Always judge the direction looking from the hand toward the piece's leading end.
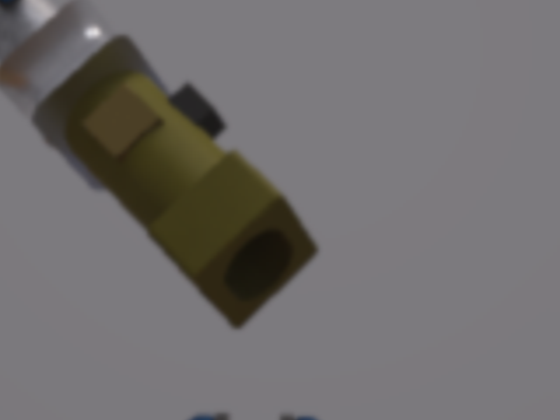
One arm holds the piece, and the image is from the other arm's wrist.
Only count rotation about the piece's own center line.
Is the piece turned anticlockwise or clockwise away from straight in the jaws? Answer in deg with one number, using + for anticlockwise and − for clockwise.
-11
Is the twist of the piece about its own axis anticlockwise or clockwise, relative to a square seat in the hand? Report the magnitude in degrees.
11° clockwise
